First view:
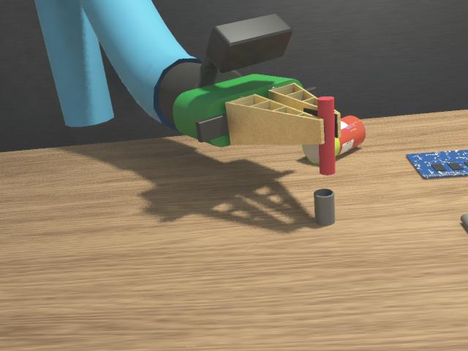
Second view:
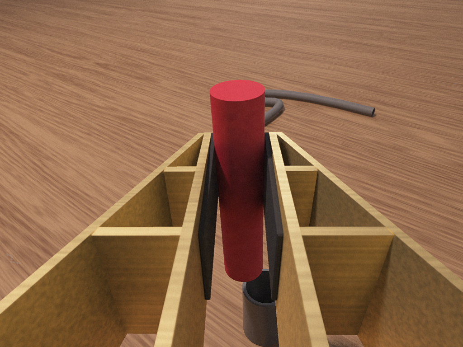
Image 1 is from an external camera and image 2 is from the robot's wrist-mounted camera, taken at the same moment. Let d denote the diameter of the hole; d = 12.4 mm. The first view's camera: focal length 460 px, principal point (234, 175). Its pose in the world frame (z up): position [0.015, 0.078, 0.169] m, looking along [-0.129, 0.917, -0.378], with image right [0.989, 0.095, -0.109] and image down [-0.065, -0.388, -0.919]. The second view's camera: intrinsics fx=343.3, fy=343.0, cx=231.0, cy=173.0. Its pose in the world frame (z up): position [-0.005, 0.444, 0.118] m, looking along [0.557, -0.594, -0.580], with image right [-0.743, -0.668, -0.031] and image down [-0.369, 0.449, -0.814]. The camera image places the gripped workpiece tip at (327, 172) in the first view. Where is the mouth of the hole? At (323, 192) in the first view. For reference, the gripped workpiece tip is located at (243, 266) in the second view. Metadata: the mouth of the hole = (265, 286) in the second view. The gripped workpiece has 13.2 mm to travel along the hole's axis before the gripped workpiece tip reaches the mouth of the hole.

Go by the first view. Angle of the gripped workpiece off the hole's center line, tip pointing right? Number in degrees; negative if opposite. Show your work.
Tip at (327, 172)
50 mm back along its center line: (325, 105)
If it were straight, that would be at (325, 105)
The difference has a component of 0.7 px right
At about 1.48 px/mm, that's 0.7 / 1.48 = 0.5 mm
Its top leans asin(0.5 / 50) = 1° that way, so its tip points left
Answer: -1
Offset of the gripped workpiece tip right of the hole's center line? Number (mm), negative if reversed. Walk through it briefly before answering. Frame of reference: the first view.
Tip at (327, 172), hole at (323, 192)
Gap along the axis ≈ 13.2 mm
Pushed straight in, it lands at (327, 188)
Its miss has a component of 4.2 px right
Scale that way ≈ 1.39 px/mm
Offset = 4.2 / 1.39 = 3.0 mm
Answer: +3.0
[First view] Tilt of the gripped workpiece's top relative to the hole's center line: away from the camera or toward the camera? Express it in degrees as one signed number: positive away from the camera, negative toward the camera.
+1
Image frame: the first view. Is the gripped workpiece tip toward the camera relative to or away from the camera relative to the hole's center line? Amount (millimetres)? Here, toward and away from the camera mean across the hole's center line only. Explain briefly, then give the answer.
The first view: tip at (327, 172), hole at (323, 192)
The second view: tip at (243, 266), hole at (265, 286)
Let g be the gap along the axis, d the offset away from the first view's camera, and s the offset to the right in the first view
s ≈ 3.0 mm
In the first view it looks 14.8 mm out along the axis: 0.9 g + 0.43 d = 14.8
In the second view it looks 5.2 mm out along the axis: 0.59 g - 0.62 d + 0.51 s = 5.2
Solving: g = 13.2 mm, d = 6.7 mm
Answer: 6.7 mm away
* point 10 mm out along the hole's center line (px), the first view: (323, 180)
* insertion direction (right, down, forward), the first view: [0.11, 0.92, 0.38]
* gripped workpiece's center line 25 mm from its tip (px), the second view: (241, 201)
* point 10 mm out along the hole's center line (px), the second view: (265, 266)
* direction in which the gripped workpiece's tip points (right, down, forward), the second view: [0.04, 0.81, 0.58]
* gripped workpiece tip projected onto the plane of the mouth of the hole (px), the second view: (244, 293)
